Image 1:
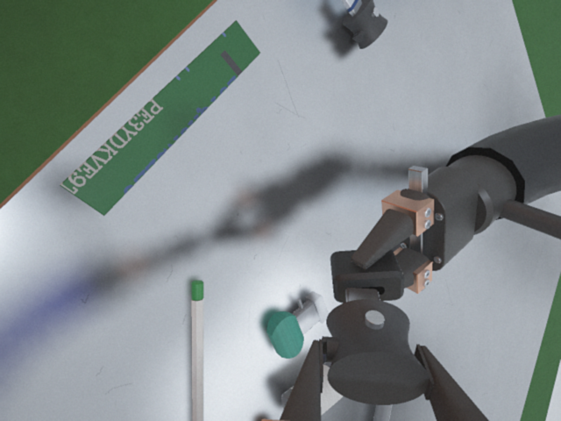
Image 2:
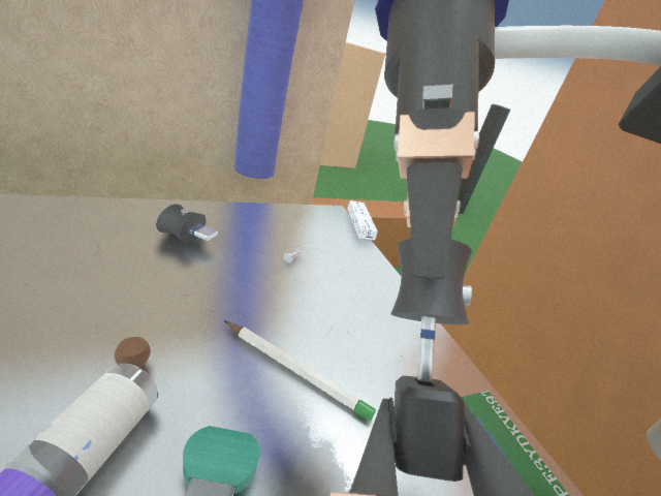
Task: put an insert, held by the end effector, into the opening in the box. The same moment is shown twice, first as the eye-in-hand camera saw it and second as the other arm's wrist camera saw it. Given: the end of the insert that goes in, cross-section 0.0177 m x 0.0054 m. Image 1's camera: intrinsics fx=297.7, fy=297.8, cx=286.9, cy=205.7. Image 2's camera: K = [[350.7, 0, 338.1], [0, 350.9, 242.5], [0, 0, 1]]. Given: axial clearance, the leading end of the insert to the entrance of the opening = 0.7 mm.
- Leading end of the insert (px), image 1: (361, 292)
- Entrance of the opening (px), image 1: (367, 291)
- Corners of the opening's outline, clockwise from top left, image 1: (350, 288), (384, 286), (384, 294), (351, 296)
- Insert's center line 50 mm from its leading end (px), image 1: (376, 376)
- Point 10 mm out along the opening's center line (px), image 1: (370, 304)
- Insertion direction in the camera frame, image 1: [0.07, -0.43, 0.90]
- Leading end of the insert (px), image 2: (424, 379)
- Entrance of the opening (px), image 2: (424, 382)
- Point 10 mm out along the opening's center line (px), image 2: (425, 354)
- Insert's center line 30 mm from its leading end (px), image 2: (429, 301)
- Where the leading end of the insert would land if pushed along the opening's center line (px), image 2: (424, 381)
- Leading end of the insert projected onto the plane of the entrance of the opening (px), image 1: (361, 291)
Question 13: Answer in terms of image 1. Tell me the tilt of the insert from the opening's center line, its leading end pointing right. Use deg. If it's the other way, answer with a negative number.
+1
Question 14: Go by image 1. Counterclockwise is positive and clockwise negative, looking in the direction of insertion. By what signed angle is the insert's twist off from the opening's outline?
-7°
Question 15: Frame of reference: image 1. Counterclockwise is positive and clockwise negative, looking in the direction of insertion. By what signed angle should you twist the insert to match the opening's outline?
+7°
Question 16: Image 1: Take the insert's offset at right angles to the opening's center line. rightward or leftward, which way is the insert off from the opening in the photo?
leftward
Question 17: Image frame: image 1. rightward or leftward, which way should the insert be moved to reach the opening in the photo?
rightward
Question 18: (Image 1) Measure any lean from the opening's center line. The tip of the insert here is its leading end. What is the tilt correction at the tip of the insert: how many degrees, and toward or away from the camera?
2° toward the camera
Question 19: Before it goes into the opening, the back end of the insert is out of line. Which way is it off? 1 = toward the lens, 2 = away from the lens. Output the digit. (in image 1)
1
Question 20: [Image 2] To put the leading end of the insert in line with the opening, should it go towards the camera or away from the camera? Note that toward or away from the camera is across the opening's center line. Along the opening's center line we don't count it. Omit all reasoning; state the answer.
Towards
